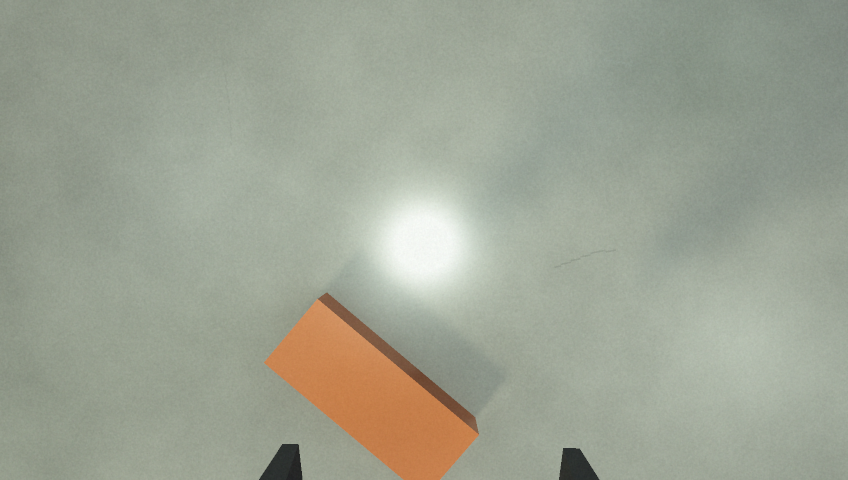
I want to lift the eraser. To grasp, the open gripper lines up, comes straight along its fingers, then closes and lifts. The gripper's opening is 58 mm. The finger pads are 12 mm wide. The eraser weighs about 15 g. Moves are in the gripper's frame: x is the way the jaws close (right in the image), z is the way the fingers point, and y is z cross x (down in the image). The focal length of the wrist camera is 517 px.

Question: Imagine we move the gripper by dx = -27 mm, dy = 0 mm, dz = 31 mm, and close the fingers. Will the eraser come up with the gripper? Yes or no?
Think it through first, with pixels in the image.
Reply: Open fingertips: (229, 375) and (436, 378)
Their height above the table: 14 mm
Way in: clear.
The fingers overlap it by 1 mm from their tips.
They meet a corner or a slope.
That's too steep for friction to hold.
Answer: No

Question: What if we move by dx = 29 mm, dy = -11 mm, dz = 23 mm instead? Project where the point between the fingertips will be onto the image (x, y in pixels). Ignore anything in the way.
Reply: (544, 364)

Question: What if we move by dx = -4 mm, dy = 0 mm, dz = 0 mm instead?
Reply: (410, 465)
